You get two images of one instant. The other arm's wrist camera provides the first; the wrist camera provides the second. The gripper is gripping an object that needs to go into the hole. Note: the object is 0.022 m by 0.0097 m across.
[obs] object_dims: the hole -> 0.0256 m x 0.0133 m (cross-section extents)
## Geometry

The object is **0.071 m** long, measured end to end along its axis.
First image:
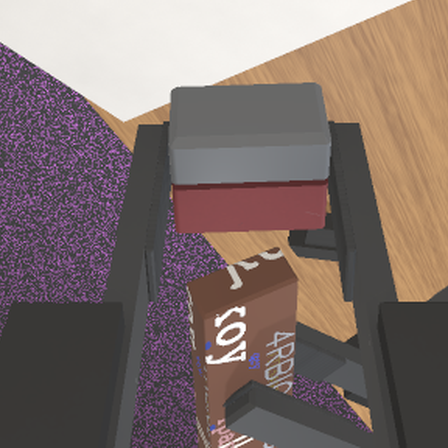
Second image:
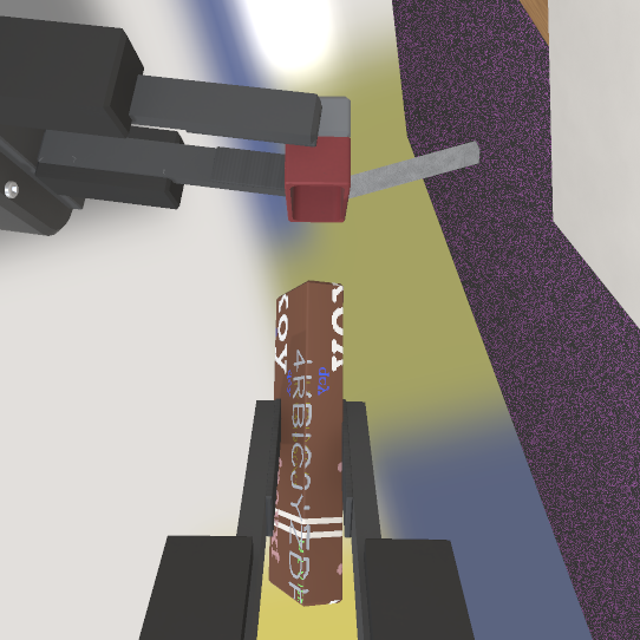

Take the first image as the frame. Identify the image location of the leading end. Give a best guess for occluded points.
[242, 279]
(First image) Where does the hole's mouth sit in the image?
[248, 199]
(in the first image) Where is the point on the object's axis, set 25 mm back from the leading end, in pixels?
[243, 347]
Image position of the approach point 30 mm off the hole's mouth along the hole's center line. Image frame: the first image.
[248, 293]
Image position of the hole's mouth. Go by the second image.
[317, 204]
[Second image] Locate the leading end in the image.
[308, 290]
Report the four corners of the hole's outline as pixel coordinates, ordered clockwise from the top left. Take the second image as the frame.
[289, 185], [345, 186], [340, 221], [292, 220]
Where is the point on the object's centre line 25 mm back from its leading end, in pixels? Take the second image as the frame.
[306, 389]
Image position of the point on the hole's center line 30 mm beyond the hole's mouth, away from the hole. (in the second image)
[315, 318]
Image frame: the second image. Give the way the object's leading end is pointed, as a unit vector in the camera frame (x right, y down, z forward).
[0.02, -0.97, 0.23]
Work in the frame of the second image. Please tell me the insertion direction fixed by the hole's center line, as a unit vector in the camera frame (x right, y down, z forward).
[0.02, -0.97, 0.23]
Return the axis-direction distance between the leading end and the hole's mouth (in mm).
23
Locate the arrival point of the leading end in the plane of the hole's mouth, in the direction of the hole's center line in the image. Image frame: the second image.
[309, 206]
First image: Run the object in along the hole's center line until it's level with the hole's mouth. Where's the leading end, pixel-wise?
[241, 207]
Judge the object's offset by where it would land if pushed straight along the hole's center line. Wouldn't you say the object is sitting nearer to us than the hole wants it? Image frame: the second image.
No
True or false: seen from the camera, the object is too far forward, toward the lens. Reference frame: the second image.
False
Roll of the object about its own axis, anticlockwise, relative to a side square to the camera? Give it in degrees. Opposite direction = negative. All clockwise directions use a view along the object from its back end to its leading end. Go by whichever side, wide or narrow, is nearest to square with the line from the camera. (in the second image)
-22.3
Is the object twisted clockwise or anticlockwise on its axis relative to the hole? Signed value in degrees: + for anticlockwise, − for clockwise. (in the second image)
-22.7
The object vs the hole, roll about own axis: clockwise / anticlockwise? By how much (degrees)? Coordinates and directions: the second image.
22.7 degrees clockwise
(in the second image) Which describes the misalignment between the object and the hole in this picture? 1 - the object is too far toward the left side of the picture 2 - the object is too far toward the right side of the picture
1
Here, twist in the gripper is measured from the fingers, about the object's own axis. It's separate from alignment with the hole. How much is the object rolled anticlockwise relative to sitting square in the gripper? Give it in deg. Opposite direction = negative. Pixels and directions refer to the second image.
-22.7
